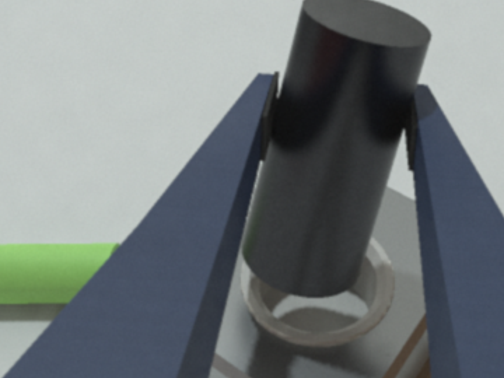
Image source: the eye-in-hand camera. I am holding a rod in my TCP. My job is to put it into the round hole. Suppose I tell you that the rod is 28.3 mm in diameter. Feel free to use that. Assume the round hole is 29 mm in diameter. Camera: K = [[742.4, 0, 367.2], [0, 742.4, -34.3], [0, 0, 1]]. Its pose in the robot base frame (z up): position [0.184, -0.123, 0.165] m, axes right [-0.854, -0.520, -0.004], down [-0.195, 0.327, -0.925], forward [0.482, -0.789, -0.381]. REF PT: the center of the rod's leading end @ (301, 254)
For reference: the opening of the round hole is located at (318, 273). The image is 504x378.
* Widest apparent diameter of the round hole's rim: 120 px
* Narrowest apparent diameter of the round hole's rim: 98 px
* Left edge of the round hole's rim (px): (258, 268)
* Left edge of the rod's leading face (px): (242, 241)
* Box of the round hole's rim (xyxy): [258, 227, 378, 326]
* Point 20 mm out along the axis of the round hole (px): (325, 211)
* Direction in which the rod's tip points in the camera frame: [-0.26, 0.94, 0.24]

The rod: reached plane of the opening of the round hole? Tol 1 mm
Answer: No
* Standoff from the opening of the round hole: 9.4 mm
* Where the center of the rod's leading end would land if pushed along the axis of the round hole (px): (298, 282)

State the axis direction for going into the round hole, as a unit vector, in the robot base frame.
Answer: [0.13, 0.00, -0.99]

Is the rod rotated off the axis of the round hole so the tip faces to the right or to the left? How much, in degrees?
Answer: Left, 8°

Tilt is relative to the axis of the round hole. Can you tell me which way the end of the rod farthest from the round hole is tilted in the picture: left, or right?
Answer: Right

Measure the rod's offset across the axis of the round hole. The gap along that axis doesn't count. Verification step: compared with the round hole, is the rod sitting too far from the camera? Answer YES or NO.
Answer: NO

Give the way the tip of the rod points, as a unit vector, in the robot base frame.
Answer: [0.15, 0.25, -0.96]

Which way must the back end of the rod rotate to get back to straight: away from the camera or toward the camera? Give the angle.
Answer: Toward the camera, 12°

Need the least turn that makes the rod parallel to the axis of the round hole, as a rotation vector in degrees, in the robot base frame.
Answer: [-14, 1, -2]

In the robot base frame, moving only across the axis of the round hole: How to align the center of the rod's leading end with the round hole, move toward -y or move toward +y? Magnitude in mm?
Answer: -y, 5.0 mm

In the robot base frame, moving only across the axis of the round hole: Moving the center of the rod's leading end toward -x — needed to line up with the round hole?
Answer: Yes
